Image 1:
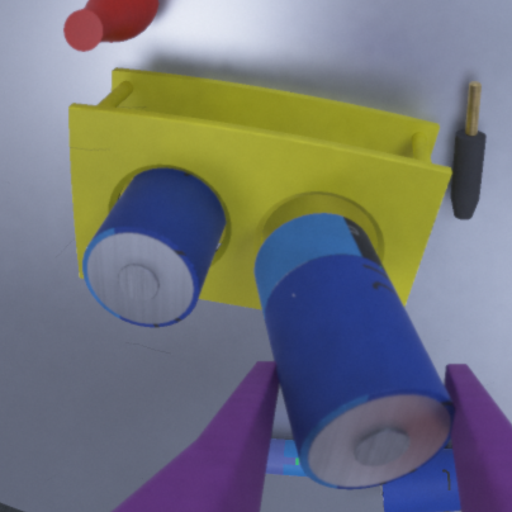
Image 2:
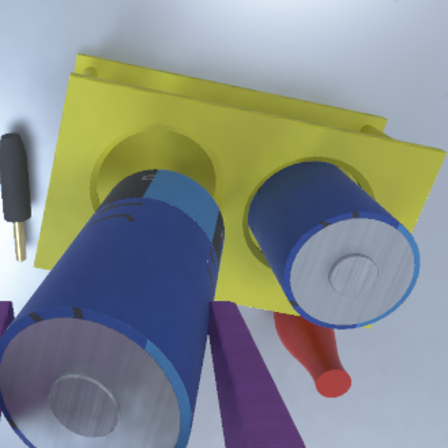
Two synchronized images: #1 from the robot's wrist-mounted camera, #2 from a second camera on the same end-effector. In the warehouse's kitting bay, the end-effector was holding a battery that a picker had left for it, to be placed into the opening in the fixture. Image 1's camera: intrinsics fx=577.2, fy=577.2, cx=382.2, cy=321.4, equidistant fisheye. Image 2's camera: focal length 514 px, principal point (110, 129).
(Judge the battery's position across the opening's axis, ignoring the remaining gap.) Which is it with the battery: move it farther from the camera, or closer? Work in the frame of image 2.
Move it closer to the camera, 5 mm.
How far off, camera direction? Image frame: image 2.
5 mm too far from the camera.
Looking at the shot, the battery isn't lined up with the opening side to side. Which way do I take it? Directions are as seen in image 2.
Right
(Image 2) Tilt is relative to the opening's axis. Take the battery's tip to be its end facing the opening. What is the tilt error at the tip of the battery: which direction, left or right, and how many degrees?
Right, 16°
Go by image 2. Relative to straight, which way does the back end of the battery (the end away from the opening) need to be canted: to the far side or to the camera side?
Far side
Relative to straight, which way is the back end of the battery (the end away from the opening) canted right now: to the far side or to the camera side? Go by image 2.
Camera side
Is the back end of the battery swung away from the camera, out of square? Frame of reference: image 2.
No
